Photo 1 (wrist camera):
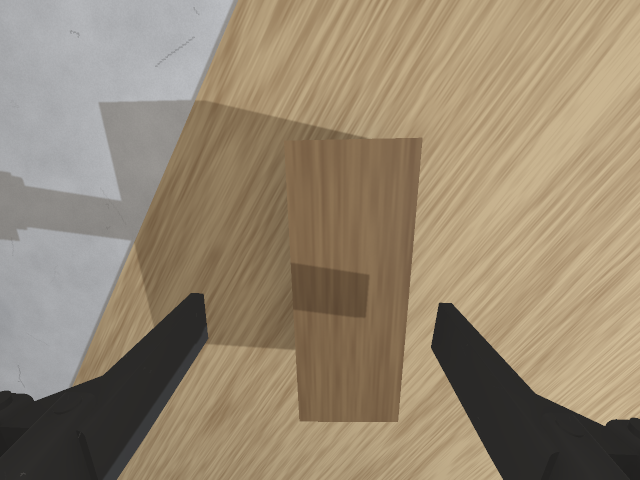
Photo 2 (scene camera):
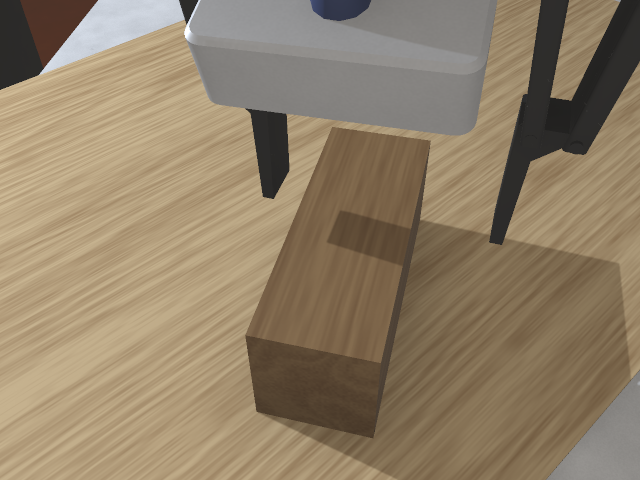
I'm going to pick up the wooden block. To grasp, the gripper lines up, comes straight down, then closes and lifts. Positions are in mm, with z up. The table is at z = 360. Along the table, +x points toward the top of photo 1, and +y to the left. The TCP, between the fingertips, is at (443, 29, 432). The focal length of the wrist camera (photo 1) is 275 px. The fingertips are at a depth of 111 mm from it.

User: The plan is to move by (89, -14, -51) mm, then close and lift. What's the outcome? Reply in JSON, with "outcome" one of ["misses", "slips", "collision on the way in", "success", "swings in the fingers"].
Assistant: {"outcome": "misses"}
